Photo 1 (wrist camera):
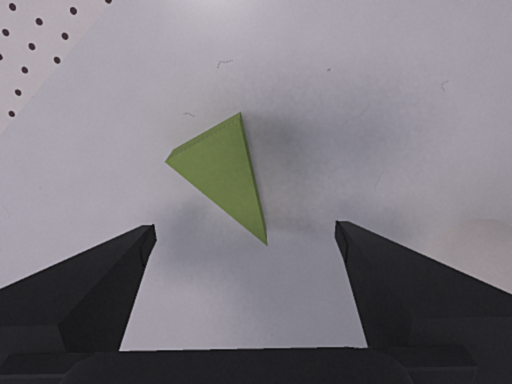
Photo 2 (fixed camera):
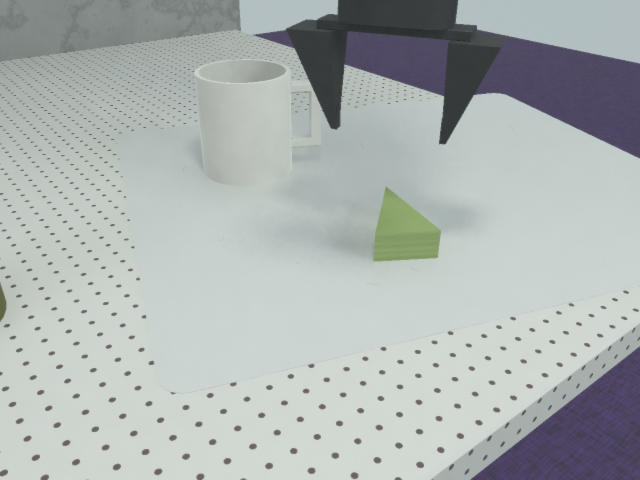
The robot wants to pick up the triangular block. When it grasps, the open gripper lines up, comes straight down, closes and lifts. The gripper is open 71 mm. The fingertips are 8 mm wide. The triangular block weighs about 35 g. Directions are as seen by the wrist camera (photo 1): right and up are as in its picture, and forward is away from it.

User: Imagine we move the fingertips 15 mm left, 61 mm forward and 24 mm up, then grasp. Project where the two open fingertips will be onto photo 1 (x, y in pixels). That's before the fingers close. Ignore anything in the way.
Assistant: (160, 177) and (284, 175)

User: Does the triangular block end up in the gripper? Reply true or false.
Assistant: true
